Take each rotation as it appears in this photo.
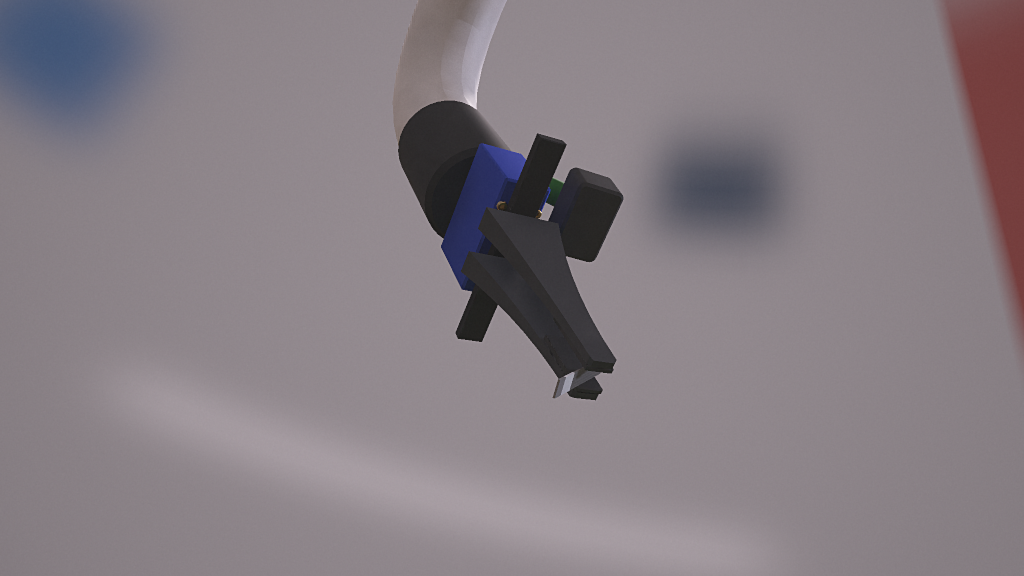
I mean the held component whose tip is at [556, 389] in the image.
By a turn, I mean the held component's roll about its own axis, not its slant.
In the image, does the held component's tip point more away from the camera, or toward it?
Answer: toward
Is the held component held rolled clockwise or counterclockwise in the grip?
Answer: counterclockwise
